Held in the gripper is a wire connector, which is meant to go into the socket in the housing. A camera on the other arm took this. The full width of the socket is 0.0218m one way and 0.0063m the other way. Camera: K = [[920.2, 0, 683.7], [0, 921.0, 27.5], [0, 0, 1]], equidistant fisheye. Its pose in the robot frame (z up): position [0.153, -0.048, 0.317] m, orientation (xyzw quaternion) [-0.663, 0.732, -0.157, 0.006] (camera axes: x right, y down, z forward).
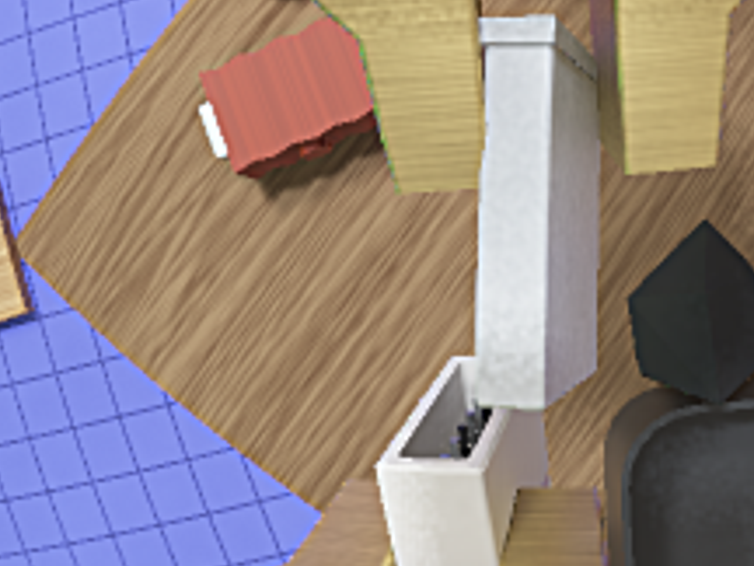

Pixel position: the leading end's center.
[543, 388]

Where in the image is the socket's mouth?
[463, 404]

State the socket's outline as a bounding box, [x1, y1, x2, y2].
[395, 360, 519, 460]

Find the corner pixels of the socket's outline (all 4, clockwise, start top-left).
[460, 360], [519, 360], [468, 460], [395, 457]

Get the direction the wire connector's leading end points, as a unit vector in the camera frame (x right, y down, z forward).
[-0.01, 0.97, -0.22]

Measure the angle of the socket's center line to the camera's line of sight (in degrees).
66

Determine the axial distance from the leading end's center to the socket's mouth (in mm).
3.4

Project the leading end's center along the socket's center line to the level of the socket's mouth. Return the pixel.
[547, 422]

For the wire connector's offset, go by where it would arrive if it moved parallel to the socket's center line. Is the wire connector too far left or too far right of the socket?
right

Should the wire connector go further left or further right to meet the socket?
left

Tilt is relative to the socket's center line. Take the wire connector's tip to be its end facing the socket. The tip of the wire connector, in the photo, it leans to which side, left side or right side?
left

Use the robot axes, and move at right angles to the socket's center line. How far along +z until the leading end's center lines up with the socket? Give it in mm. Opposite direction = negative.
-5.5

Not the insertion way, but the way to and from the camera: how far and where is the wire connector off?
5.8 mm too close to the camera

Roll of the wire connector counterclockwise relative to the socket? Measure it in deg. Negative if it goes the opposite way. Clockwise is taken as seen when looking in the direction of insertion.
-4

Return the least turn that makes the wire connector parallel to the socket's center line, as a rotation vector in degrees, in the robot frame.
[-2, -14, 7]

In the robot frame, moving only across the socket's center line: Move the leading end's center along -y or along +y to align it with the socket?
+y

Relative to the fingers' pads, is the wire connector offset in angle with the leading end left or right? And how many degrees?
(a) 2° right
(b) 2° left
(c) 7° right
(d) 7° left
d

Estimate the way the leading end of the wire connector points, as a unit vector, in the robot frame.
[-0.99, 0.13, -0.02]

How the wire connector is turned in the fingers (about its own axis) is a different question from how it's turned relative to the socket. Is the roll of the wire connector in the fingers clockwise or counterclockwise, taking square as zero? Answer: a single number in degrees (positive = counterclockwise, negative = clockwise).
-16

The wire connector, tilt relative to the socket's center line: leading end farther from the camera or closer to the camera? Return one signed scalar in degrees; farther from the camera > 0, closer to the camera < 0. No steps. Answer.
-14

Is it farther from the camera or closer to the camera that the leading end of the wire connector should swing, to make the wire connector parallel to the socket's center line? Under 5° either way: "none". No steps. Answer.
Farther
